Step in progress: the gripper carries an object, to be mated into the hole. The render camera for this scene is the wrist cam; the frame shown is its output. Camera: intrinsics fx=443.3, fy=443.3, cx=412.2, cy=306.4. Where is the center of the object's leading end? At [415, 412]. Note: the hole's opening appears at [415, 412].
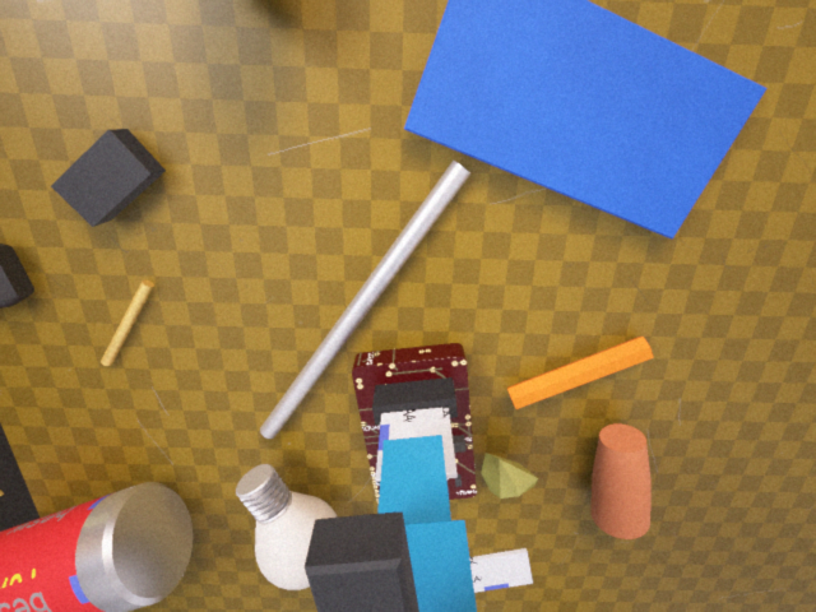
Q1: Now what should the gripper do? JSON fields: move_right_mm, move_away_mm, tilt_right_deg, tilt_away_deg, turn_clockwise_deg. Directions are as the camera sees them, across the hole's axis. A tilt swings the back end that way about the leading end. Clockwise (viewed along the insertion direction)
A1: {"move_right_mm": 0.0, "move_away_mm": 0.0, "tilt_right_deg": 0, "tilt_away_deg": 0, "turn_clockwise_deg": 0}
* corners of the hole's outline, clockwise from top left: [381, 412], [448, 406], [449, 411], [382, 418]
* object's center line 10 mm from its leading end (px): [415, 430]
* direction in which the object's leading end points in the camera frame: [-0.01, -0.40, 0.92]
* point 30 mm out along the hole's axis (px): [416, 473]
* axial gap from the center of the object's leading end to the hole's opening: 0.2 mm
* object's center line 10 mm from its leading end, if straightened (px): [415, 430]
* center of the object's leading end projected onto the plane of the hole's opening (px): [415, 412]
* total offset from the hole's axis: 0.0 mm
